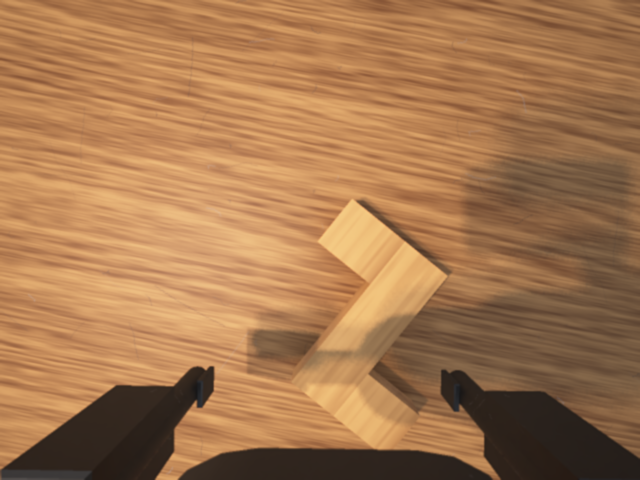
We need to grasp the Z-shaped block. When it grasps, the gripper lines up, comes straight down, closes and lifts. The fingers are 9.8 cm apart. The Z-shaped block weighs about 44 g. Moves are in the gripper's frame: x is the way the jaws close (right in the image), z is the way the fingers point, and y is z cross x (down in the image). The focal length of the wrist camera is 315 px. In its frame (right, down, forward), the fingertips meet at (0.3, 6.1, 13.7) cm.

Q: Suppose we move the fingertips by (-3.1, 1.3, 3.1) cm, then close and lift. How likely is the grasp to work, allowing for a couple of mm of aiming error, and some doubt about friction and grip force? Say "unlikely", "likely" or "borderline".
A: unlikely

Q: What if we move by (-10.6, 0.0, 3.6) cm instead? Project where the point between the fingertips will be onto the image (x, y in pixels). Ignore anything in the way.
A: (133, 346)

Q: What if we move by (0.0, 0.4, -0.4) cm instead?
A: (327, 394)
